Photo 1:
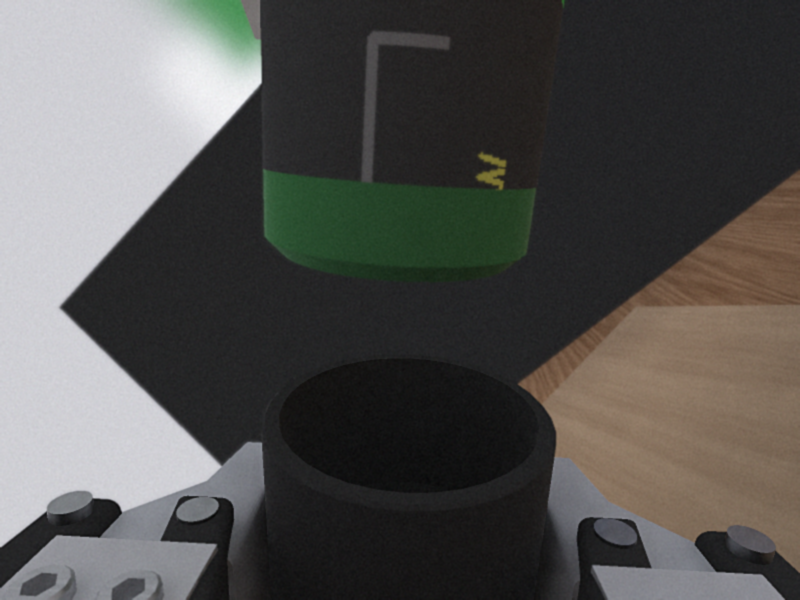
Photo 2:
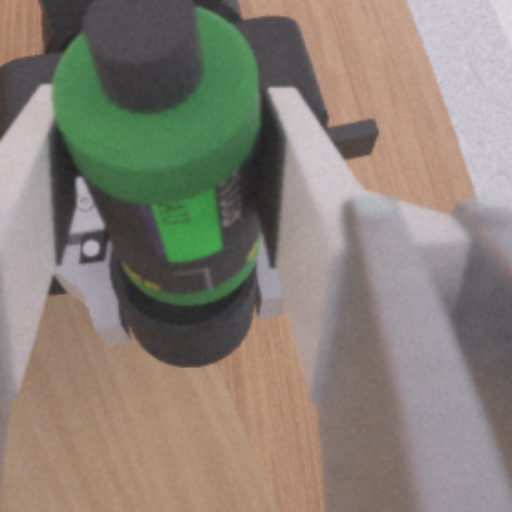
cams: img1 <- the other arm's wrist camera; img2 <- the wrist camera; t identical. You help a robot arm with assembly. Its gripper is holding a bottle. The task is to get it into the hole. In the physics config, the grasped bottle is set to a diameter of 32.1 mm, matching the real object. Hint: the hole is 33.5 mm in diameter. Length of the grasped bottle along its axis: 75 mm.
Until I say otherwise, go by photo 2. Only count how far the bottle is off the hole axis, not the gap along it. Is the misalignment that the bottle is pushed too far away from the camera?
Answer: No
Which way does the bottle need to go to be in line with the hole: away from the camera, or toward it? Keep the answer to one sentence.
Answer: It needs to go away from the camera.
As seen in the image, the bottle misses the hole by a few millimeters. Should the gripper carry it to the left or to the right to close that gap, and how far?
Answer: To the left, 3 mm
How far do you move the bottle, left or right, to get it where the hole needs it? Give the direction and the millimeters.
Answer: 3 mm left
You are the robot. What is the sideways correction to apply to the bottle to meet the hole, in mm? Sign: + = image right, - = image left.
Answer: -3 mm
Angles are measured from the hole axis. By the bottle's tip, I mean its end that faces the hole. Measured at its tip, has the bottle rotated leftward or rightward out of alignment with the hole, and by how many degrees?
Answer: Rightward, 2°
